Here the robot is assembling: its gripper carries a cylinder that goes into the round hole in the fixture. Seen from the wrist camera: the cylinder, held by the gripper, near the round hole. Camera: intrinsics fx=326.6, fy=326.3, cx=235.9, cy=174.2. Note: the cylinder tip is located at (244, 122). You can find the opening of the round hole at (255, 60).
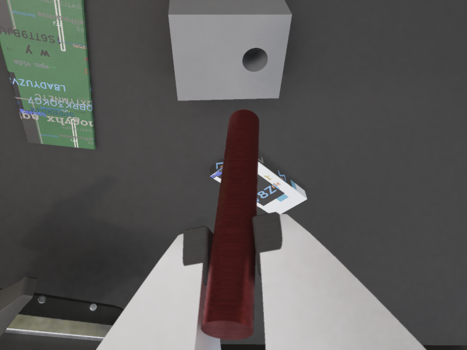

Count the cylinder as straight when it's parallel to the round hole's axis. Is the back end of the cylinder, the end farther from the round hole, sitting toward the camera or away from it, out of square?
Toward the camera
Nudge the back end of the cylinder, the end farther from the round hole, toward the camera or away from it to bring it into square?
Away from it
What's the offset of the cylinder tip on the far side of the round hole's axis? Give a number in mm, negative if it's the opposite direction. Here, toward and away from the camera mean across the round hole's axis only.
-2
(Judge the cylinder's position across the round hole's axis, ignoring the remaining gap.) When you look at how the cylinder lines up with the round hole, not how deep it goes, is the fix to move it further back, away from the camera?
Yes
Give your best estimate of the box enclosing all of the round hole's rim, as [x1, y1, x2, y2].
[242, 47, 267, 71]
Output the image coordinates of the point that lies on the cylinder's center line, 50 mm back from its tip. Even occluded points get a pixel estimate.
(233, 248)
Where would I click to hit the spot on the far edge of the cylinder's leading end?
(247, 134)
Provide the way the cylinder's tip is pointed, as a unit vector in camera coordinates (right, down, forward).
[0.07, -0.72, 0.70]
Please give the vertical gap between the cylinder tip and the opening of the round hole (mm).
42 mm
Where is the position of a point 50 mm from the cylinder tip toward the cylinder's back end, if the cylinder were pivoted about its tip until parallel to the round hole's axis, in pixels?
(267, 251)
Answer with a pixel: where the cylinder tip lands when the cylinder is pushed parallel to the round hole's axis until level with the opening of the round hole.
(232, 60)
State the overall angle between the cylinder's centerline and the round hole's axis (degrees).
10°
